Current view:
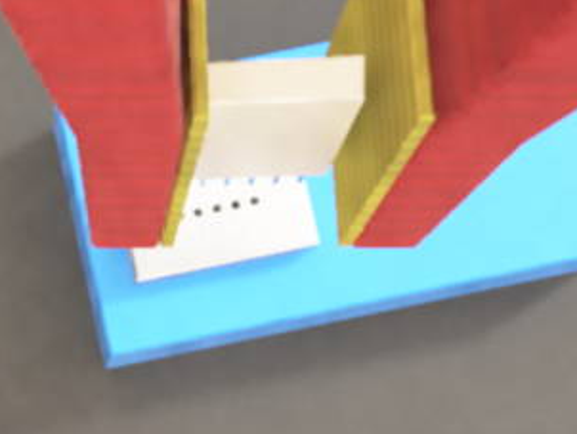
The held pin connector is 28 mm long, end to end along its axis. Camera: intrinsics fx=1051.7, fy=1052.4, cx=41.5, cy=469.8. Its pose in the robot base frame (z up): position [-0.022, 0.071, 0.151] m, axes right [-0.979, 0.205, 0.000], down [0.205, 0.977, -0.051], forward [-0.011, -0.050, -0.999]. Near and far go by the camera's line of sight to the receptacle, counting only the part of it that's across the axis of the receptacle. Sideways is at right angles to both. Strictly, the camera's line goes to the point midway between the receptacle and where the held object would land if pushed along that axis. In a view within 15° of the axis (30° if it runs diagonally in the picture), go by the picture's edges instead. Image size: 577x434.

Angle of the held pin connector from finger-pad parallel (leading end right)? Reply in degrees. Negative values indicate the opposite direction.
7

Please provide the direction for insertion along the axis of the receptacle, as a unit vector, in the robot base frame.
[0.00, 0.00, -1.00]

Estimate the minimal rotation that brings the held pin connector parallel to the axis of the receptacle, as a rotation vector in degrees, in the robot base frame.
[0, -7, 0]

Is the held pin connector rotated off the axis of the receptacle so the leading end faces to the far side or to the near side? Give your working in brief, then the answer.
Leading end at (250, 181)
20 mm back along its center line: (268, 114)
If it were straight, that would be at (295, 107)
The difference has a component of 19.3 px to the near side
At about 11.14 px/mm, that's 19.3 / 11.14 = 1.7 mm
Its top leans asin(1.7 / 20) = 5° that way, so its leading end points to the far side
Final answer: Far side

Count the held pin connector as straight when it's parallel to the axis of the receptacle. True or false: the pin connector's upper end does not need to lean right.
false

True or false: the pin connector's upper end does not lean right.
true

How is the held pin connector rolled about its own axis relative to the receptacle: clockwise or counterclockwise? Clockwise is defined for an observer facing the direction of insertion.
Clockwise

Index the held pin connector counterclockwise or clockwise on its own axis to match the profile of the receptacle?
Counterclockwise

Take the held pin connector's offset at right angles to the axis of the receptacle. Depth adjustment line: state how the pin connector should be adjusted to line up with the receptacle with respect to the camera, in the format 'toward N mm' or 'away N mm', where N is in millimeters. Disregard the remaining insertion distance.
away 4.6 mm

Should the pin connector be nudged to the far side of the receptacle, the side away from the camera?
Yes

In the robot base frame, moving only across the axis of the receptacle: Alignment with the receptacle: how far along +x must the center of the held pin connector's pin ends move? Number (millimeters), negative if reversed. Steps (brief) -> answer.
Move right ≈ -1.8 mm, along [-0.74, 0.67, 0.00]
Move to the far side ≈ 4.6 mm, along [-0.67, -0.74, 0.00]
x: -1.8 × -0.74 + 4.6 × -0.67 = -1.7 mm
Final answer: -1.7

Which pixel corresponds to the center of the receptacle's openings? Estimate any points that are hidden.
(216, 208)

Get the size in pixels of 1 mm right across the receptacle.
7.6

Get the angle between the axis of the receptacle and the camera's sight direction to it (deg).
19 deg

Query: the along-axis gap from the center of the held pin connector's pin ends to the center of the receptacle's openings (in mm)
25.9 mm

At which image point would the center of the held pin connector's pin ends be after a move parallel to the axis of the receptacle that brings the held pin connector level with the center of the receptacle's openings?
(211, 245)
